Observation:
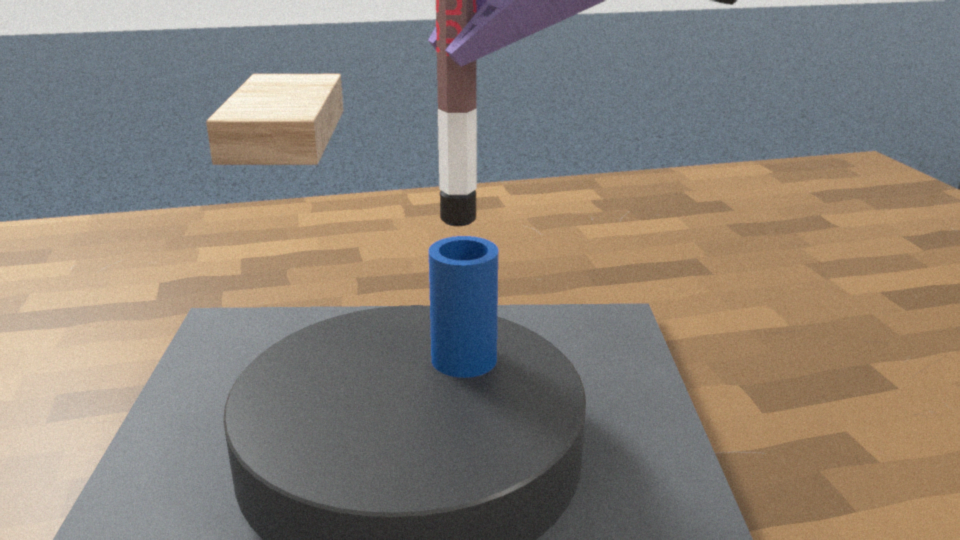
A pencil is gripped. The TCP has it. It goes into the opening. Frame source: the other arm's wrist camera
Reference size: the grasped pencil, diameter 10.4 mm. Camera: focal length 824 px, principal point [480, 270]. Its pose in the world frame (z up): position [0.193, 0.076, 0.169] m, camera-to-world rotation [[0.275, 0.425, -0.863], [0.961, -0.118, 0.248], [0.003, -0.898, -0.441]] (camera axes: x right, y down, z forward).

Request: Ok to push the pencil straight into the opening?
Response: Yes. It's lined up and straight, so slide it straight in.
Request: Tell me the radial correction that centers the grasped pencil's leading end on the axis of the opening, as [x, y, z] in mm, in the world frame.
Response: [0.0, 1.5, 0.0]
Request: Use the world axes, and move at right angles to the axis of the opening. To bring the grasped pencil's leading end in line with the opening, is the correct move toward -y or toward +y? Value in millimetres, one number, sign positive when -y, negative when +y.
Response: -1.5
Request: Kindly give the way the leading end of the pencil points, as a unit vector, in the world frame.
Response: [0.00, 0.00, -1.00]
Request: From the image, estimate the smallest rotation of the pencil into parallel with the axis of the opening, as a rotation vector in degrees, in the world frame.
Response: [0, 0, 0]
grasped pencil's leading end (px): [458, 220]
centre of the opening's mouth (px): [463, 250]
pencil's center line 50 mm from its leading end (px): [456, 44]
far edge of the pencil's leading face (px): [458, 215]
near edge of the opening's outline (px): [463, 260]
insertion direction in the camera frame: [0.00, 0.90, 0.44]
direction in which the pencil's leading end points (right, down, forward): [0.00, 0.90, 0.44]
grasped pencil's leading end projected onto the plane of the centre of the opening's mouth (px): [458, 250]
